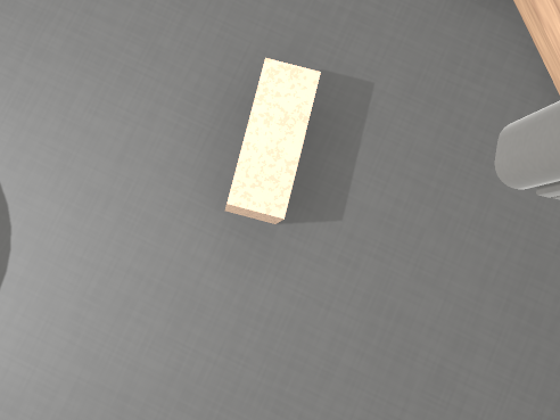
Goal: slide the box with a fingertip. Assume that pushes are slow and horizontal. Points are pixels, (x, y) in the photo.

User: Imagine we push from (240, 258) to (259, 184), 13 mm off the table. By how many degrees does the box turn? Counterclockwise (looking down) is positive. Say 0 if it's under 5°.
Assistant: 0

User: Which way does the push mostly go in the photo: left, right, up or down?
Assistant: up
